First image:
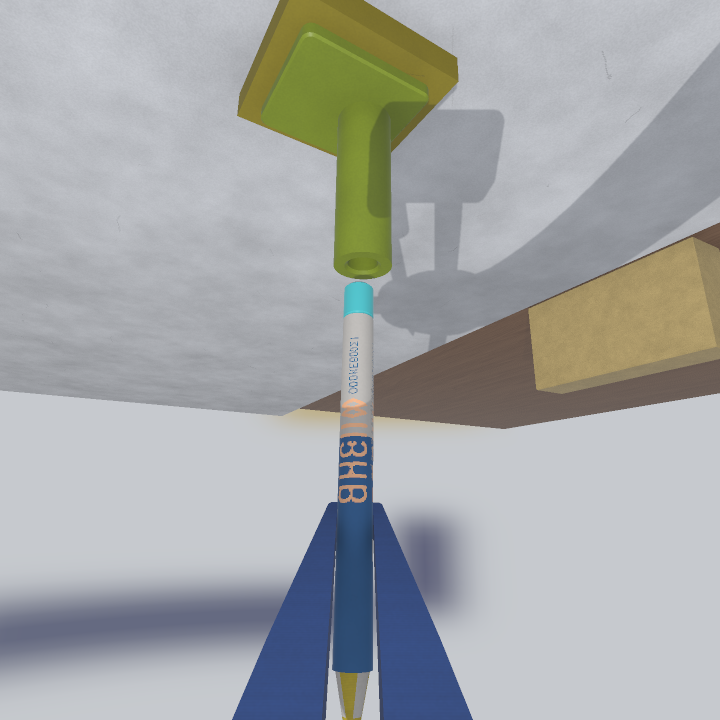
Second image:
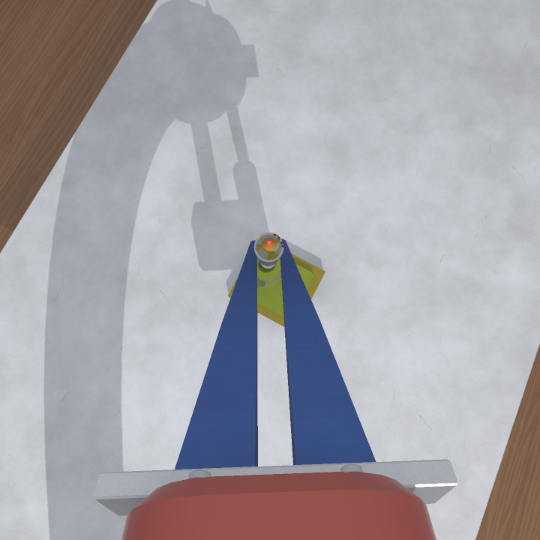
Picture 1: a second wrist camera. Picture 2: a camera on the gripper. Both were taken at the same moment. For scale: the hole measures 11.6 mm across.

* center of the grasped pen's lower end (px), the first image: (358, 288)
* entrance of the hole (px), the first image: (362, 266)
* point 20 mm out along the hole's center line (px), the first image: (362, 315)
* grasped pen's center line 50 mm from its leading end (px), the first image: (356, 417)
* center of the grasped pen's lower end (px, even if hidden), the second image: (268, 260)
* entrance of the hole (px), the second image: (266, 263)
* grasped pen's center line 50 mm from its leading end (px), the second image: (268, 257)
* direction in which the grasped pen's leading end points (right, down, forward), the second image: [-0.01, 0.03, 1.00]
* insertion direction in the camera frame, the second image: [0.00, 0.18, 0.98]
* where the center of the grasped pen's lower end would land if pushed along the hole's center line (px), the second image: (268, 263)
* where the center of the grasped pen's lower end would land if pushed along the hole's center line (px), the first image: (359, 266)
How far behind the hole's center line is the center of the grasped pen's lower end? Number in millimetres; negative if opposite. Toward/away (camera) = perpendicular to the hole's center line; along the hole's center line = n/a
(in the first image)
0.0
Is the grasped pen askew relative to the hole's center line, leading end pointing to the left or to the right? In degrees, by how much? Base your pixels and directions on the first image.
0°
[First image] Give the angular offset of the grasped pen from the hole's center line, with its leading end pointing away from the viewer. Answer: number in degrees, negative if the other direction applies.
9
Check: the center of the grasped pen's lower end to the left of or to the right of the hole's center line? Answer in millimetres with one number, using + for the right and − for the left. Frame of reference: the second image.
1.4
